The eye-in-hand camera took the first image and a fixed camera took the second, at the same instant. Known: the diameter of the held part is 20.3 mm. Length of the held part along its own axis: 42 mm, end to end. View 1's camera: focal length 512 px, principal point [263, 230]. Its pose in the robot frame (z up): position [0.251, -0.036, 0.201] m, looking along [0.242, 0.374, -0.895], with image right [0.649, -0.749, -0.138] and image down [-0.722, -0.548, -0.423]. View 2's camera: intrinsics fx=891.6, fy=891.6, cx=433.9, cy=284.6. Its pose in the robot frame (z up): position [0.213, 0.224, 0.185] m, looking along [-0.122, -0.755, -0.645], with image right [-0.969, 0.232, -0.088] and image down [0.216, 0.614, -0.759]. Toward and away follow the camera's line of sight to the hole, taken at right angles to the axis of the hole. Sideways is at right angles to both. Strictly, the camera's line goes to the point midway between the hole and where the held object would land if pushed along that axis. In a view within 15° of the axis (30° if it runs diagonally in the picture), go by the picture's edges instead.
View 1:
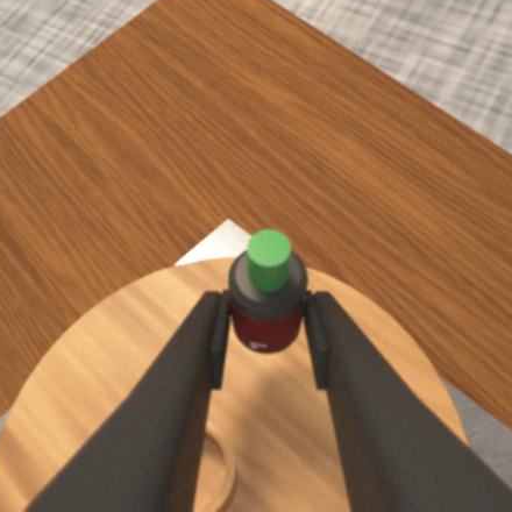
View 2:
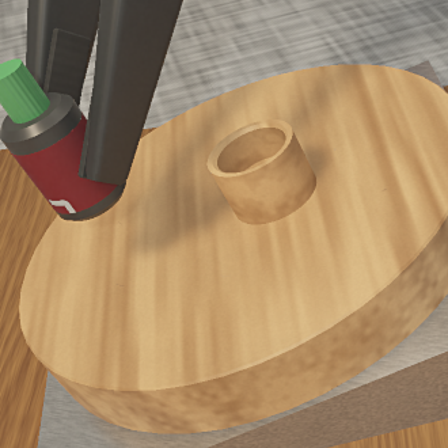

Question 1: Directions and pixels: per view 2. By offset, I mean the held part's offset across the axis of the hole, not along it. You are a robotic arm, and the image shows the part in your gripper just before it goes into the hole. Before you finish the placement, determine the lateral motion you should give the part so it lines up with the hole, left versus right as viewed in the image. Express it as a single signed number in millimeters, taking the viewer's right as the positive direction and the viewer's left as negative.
+43.6 mm
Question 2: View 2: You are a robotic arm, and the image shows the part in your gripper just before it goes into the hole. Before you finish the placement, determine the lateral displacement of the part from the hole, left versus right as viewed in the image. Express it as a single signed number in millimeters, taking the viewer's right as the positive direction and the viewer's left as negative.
-43.6 mm
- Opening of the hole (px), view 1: [185, 467]
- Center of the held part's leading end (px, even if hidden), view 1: [266, 324]
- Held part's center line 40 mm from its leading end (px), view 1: [268, 251]
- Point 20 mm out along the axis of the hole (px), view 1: [175, 451]
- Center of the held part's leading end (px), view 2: [96, 201]
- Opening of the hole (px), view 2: [249, 147]
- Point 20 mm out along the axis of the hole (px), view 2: [217, 88]
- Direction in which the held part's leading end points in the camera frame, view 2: [0.30, 0.69, 0.66]
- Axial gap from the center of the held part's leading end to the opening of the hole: 7.4 mm
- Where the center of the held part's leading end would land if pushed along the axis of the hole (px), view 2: [110, 221]
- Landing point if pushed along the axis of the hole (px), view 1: [266, 334]
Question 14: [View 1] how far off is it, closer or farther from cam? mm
farther, 33.0 mm
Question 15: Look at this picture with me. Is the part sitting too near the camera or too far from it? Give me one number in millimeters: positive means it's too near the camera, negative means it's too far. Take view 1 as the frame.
-33.0 mm
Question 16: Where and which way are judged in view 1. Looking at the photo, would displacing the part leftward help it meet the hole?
Yes
